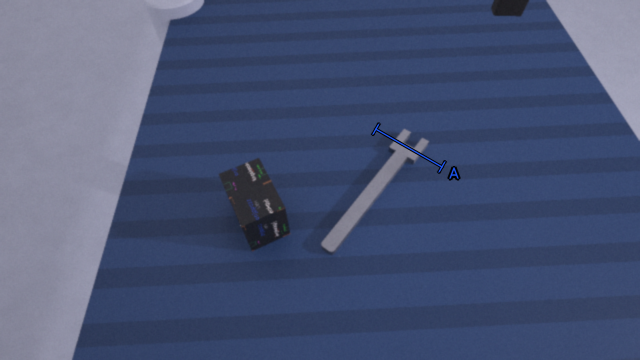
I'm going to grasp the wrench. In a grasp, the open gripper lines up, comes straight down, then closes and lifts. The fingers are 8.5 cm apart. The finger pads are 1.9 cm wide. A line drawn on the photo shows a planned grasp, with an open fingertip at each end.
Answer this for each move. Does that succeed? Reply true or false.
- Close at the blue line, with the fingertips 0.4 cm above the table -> true
